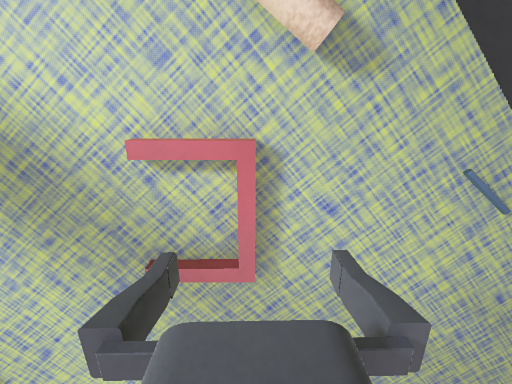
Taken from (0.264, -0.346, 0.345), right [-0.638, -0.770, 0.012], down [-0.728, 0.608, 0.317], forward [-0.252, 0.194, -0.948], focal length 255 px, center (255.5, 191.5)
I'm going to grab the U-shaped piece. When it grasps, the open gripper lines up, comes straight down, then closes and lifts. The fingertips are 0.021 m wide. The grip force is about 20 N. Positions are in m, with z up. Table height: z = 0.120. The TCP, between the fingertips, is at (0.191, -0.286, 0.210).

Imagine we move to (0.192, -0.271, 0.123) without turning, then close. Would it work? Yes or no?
Yes

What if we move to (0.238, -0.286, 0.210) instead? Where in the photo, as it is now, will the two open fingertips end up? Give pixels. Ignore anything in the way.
(120, 213) and (285, 211)

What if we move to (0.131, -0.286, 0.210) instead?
(241, 324) and (380, 322)

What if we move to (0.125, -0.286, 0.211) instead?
(247, 332) and (386, 329)
